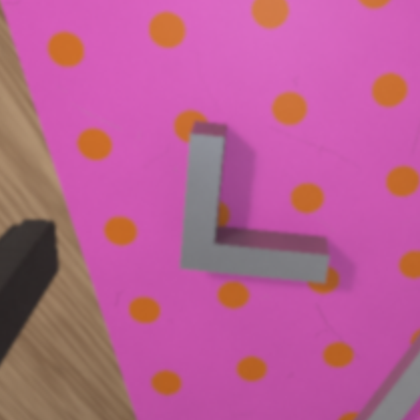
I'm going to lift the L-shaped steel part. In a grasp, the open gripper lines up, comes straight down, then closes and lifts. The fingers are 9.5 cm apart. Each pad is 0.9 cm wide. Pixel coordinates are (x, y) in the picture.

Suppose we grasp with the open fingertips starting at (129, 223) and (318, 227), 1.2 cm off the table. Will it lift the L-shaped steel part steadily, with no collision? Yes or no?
Yes
